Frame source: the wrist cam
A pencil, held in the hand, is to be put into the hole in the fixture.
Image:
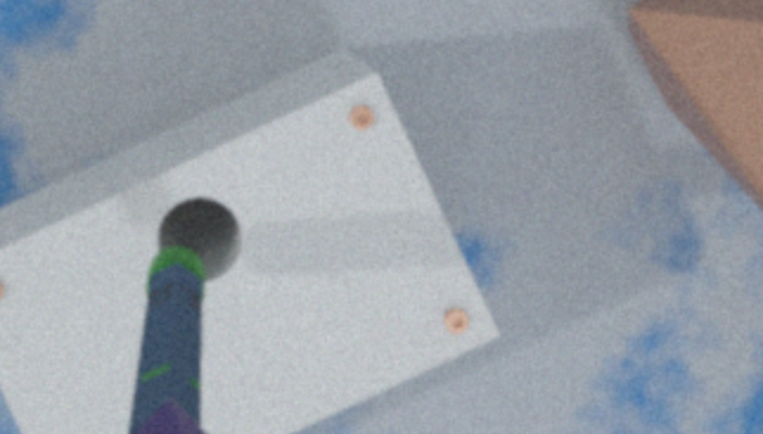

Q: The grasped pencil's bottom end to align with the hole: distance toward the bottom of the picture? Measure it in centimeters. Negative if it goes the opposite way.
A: -0.24
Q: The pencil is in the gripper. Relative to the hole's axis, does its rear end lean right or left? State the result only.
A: left
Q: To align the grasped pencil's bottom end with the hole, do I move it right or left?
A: right
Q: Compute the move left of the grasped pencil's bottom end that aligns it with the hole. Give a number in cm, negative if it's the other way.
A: -0.40
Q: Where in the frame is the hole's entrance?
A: (199, 239)
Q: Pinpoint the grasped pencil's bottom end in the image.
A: (176, 273)
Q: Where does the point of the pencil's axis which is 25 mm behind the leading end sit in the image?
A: (173, 322)
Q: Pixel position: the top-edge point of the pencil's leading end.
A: (176, 251)
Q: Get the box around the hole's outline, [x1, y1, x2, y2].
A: [157, 197, 242, 282]
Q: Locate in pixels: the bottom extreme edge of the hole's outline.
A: (199, 282)
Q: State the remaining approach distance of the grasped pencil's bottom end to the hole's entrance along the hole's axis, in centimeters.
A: Unclear when looking along the axis: roughly 0.80 to 3.30 cm. A look from the side would settle it.
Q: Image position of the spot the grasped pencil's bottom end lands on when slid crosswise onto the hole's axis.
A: (202, 258)
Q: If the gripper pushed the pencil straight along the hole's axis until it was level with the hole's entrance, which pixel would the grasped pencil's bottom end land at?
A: (175, 254)
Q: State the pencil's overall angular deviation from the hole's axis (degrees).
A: 2
